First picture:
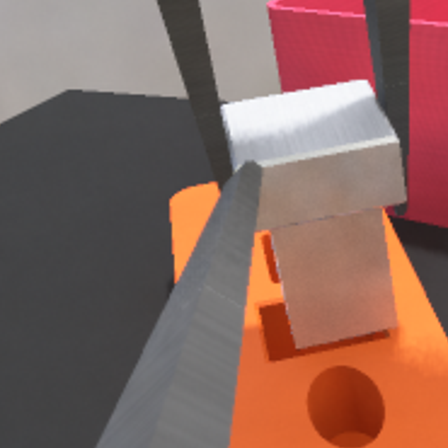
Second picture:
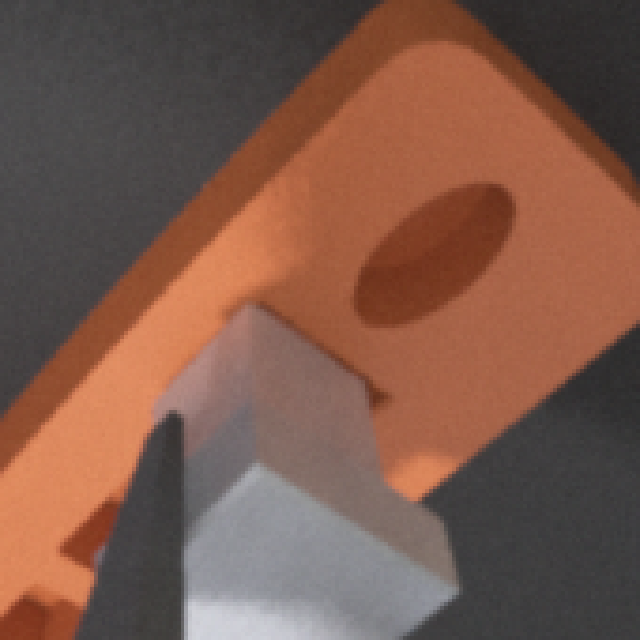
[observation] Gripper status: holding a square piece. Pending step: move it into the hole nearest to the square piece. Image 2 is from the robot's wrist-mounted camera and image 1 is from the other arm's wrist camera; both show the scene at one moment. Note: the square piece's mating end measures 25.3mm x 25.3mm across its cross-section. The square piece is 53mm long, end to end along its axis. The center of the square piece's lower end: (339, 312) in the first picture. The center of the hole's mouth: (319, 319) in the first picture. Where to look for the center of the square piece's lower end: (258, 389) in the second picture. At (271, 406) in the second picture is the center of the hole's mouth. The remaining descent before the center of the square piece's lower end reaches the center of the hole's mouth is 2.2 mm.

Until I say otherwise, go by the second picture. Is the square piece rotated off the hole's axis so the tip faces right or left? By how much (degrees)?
3° left
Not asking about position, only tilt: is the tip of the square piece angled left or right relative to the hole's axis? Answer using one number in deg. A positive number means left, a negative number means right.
+3
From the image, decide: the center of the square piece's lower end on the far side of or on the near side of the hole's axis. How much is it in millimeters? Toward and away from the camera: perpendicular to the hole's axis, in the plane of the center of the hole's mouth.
5.1 mm to the near side
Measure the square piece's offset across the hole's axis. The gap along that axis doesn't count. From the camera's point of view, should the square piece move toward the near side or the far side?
Toward the far side.
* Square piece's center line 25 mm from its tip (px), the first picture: (324, 227)
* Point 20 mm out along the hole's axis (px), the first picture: (307, 249)
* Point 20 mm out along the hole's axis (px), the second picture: (270, 481)
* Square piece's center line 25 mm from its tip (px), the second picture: (265, 482)
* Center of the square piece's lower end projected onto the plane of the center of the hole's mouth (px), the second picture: (258, 382)
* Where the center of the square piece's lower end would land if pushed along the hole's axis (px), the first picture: (340, 320)
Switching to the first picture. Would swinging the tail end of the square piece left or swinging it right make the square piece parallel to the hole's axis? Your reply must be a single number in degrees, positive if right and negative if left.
+1
